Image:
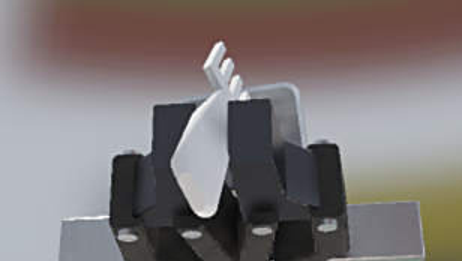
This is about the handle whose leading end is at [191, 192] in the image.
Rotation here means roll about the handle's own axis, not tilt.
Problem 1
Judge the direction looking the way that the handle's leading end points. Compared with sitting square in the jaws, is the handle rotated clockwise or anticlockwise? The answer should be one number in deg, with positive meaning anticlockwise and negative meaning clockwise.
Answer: -23
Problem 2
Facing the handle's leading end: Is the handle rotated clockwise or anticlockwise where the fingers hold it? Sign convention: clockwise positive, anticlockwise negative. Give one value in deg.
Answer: -23
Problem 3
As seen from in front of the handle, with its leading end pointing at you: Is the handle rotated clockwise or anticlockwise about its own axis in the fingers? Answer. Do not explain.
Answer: Anticlockwise
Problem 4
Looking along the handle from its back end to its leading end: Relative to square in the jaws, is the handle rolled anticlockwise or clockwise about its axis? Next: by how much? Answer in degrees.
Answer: Clockwise, 23°
